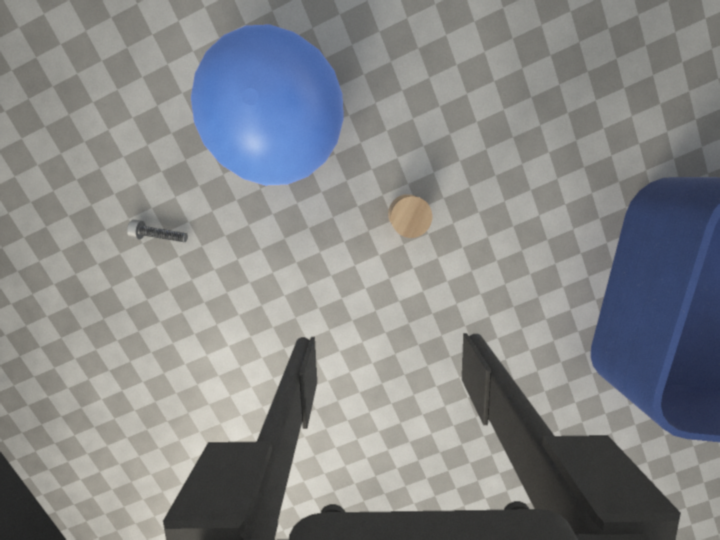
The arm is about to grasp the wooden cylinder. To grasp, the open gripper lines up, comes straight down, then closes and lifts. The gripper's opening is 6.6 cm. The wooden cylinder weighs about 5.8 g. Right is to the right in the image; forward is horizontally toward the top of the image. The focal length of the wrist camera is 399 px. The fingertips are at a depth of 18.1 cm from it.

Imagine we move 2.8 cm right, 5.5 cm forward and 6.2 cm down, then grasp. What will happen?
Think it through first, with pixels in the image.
Open fingertips: (375, 221) and (491, 218)
Their height above the table: 1.2 cm
Way in: clear.
The fingers overlap it by 1.2 cm from their tips.
Width at the pads: 2.1 cm
Once gripped, the pads press on it head-on.
Weight: about 5.8 g
Center of mass: (409, 215), 0.2 cm horizontally from the middle of where it's gripped
The pads can hold that.
Answer: It's held firmly, and lifts cleanly.
